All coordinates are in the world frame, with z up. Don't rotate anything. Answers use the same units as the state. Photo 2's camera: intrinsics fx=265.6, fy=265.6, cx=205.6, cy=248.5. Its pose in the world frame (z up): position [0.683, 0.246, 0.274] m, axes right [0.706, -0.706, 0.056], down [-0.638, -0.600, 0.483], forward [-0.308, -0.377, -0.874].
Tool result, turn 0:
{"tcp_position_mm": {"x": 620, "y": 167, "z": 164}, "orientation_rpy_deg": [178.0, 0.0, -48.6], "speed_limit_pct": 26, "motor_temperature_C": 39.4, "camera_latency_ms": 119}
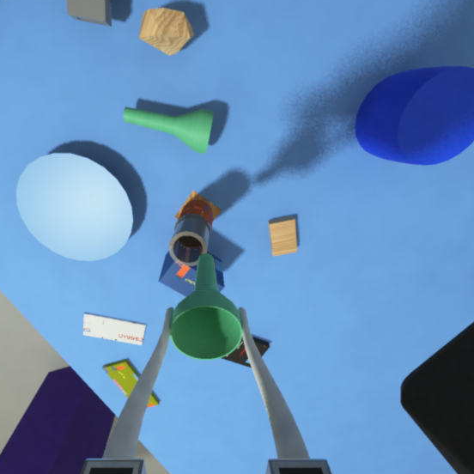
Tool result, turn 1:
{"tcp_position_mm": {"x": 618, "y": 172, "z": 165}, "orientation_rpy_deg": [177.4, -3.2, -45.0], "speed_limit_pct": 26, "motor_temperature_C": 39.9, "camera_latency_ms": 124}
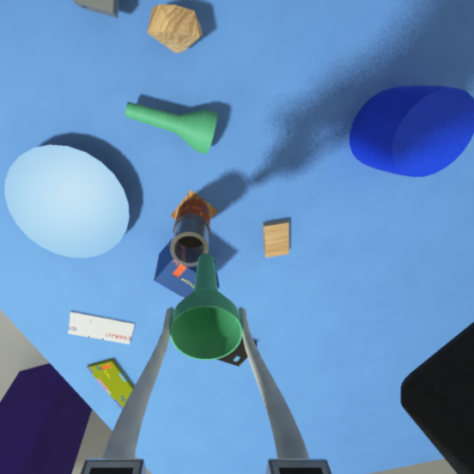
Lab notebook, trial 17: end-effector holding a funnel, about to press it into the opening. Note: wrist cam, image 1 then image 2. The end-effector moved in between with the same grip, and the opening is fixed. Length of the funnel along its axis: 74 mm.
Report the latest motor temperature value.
39.9 C
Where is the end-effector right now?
{"x": 618, "y": 172, "z": 165}
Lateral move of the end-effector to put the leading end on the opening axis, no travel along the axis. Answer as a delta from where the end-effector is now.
{"x": -9, "y": 10, "z": -1}
